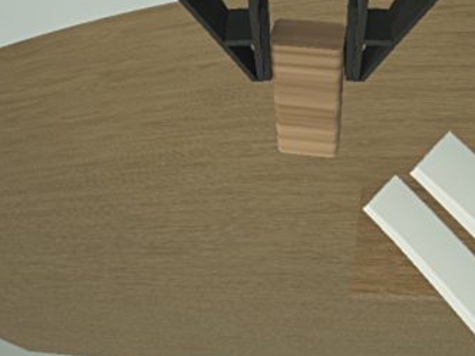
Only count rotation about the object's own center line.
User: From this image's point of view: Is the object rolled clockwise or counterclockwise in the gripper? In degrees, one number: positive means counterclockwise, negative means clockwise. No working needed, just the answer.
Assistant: -8
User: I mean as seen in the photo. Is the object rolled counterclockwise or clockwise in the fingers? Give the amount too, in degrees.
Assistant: 8° clockwise
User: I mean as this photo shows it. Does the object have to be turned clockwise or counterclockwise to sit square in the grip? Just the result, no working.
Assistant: Counterclockwise
